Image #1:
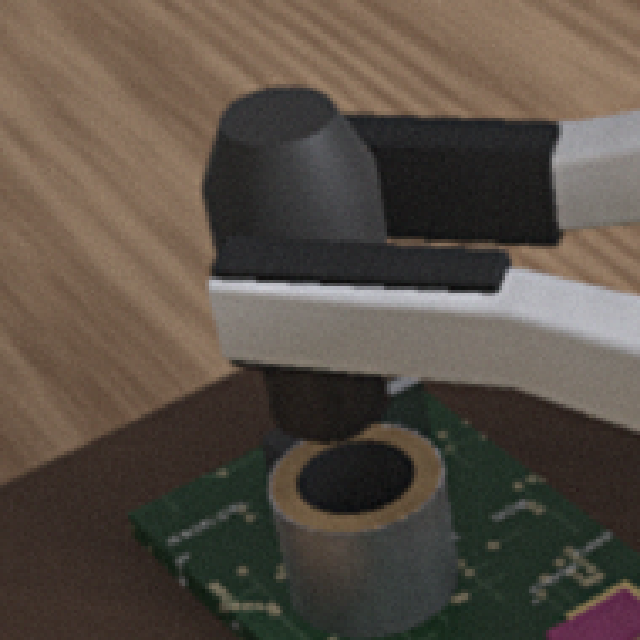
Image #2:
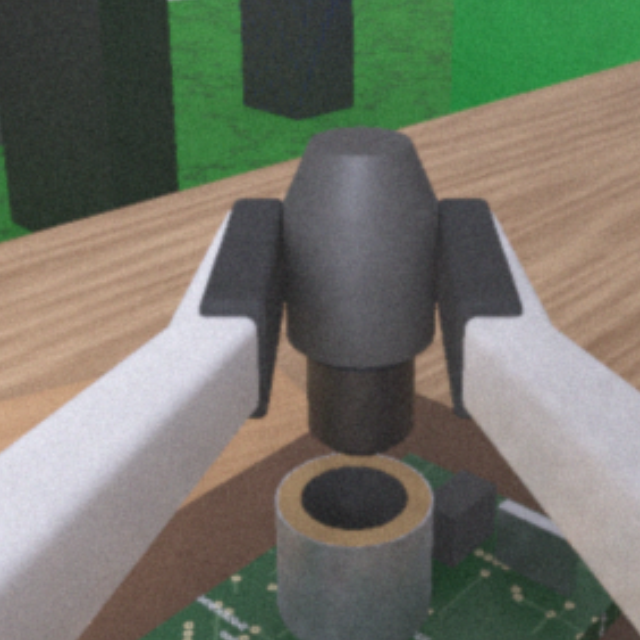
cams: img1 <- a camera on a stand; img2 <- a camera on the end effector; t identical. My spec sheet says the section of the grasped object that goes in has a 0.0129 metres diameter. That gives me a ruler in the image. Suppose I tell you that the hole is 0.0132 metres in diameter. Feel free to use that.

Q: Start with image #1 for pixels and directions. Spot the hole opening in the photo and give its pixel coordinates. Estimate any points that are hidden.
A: (356, 477)
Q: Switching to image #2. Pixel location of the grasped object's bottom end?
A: (360, 435)
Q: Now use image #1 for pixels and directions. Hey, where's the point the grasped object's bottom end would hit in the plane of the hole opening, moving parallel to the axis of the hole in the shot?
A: (342, 471)
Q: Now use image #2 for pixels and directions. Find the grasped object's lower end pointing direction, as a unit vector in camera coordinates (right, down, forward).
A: [0.00, 0.95, 0.32]
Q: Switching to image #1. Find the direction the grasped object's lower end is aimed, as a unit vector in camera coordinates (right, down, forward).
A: [0.07, 0.75, 0.66]
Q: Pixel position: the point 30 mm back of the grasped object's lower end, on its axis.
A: (288, 177)
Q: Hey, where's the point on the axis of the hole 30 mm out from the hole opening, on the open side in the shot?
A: (314, 245)
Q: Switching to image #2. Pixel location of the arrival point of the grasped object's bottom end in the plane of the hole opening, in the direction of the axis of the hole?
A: (360, 488)
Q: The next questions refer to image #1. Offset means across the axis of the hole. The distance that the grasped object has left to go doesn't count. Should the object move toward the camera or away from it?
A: toward
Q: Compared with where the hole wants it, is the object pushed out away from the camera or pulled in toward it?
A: Pushed out
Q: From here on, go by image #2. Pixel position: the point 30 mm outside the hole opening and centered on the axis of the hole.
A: (353, 268)
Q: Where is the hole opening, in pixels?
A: (354, 496)
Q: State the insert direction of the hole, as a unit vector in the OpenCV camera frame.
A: [0.00, 0.95, 0.32]
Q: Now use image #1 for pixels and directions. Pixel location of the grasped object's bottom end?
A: (333, 418)
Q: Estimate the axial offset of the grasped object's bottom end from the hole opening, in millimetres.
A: 7 mm
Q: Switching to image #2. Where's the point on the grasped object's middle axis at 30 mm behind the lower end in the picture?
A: (360, 201)
